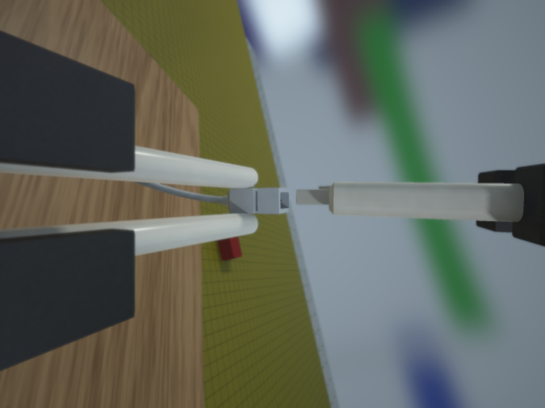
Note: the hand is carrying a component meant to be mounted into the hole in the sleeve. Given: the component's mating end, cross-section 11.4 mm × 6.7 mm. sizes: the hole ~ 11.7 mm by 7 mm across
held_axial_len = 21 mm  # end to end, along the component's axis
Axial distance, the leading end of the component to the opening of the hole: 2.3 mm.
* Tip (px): (300,196)
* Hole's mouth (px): (284,200)
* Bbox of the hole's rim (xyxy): [280, 192, 289, 209]
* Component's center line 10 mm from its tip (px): (321,196)
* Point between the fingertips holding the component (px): (331,197)
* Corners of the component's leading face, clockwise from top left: (296,189), (303,189), (303,203), (296,204)
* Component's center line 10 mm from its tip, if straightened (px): (321,196)
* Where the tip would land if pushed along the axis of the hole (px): (295,196)

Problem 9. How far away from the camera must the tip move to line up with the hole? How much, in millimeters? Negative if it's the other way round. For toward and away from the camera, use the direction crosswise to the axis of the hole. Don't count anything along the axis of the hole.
-15.9

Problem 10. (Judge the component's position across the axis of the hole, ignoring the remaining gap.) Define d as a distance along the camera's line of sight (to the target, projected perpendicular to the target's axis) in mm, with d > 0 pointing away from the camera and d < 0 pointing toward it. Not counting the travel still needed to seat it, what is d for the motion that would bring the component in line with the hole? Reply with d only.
-15.9

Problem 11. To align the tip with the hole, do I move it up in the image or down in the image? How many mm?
Down, 1.5 mm

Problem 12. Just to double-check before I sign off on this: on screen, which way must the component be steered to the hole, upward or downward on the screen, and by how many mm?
Downward, 1.5 mm

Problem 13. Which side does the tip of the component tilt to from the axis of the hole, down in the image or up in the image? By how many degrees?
0 degrees
